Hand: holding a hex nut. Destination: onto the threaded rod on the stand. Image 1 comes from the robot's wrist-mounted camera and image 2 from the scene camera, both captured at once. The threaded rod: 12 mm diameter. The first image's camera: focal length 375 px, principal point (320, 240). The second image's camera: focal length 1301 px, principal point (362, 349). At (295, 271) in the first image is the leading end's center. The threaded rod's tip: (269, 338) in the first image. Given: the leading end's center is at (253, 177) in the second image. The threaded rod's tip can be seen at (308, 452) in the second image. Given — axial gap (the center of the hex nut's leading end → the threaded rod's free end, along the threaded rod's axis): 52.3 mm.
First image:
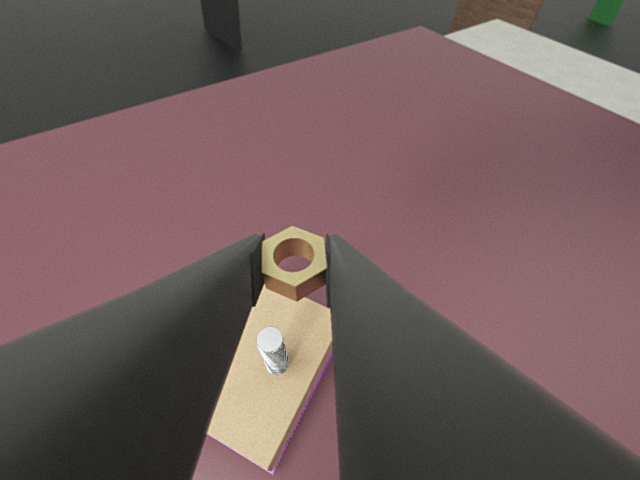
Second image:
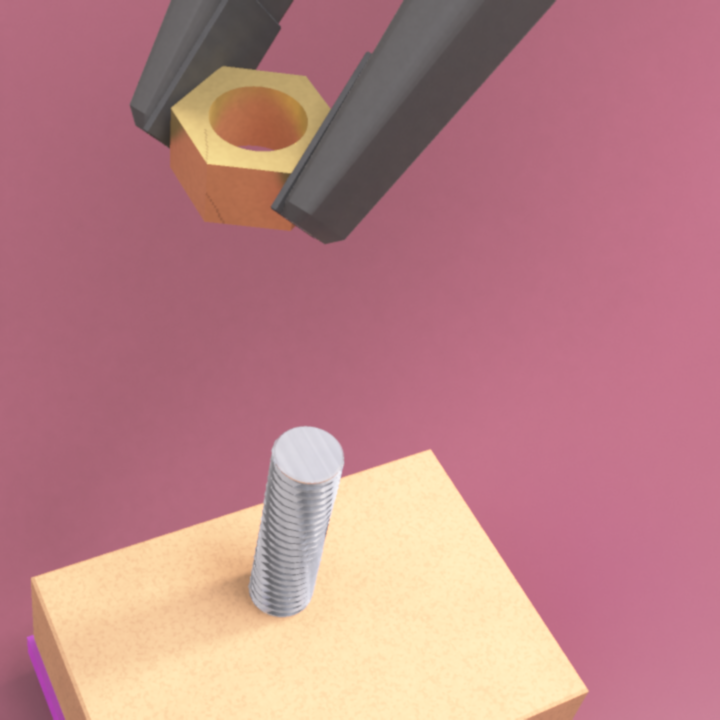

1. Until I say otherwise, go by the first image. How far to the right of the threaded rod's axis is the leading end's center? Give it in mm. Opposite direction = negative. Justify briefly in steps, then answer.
Leading end at (295, 271), threaded rod at (269, 338)
Gap along the axis ≈ 52.3 mm
Pushed straight on, it lands at (301, 327)
Its miss has a component of 33.7 px to the right
Scale that way ≈ 2.29 px/mm
Offset = 33.7 / 2.29 = 14.7 mm
So: 14.7
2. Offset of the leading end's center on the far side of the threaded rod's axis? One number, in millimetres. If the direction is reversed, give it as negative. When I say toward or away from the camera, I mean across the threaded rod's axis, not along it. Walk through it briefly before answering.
The first image: leading end at (295, 271), threaded rod at (269, 338)
The second image: leading end at (253, 177), threaded rod at (308, 452)
Let g be the gap along the axis, d the offset away from the first image's camera, and s the offset to the right in the first image
s ≈ 14.7 mm
In the first image it looks 17.0 mm out along the axis: 0.33 g + 0.93 d - 0.12 s = 17.0
In the second image it looks 34.4 mm out along the axis: 0.63 g - 0.76 d + 0.18 s = 34.4
Solving: g = 52.3 mm, d = 1.6 mm
So: 1.6
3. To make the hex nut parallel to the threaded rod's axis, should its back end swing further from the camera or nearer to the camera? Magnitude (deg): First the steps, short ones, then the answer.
Leading end at (295, 271)
10 mm back along its center line: (293, 254)
If it were straight, that would be at (293, 256)
The difference has a component of 1.5 px further from the camera
At about 2.82 px/mm, that's 1.5 / 2.82 = 0.5 mm
Its back end leans asin(0.5 / 10) = 3° that way, so its leading end points nearer to the camera
So: 3° nearer
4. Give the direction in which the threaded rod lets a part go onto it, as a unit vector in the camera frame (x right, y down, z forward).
[0.00, 0.54, 0.84]
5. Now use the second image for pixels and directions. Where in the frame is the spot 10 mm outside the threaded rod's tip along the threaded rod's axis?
(316, 413)
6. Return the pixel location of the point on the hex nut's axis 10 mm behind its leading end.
(258, 119)
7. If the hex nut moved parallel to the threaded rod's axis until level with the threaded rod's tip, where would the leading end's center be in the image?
(222, 425)
